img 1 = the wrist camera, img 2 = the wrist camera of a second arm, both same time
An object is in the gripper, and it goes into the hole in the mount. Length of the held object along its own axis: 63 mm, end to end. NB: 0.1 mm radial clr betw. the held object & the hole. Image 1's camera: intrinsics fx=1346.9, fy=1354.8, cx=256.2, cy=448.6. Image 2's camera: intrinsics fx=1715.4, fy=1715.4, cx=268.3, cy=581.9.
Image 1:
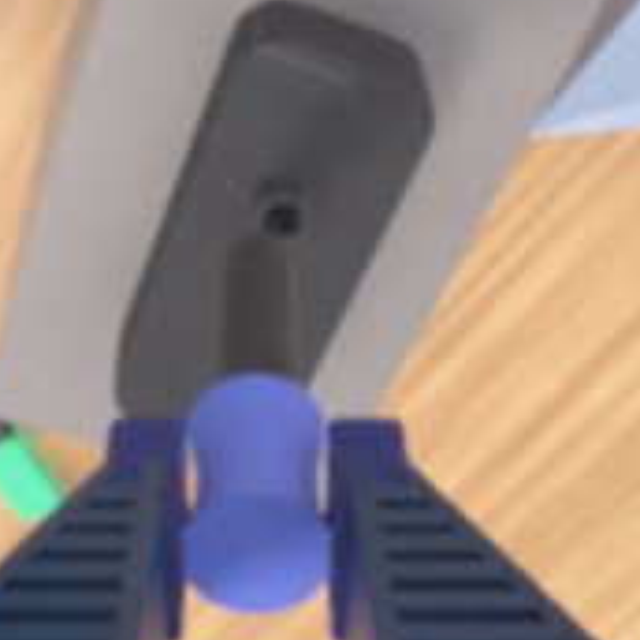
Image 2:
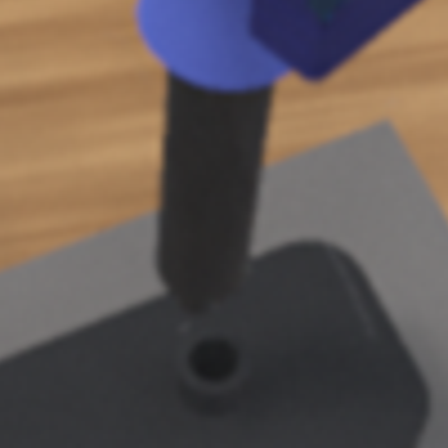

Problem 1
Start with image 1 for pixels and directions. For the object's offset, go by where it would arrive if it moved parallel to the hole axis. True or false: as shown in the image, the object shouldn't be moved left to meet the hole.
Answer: True
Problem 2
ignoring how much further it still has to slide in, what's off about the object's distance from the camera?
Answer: it's too close
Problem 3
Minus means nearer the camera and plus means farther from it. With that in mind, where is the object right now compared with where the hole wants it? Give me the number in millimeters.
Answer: -1.3 mm
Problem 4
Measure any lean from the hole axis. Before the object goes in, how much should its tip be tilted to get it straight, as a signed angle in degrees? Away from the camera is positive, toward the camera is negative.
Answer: -5°
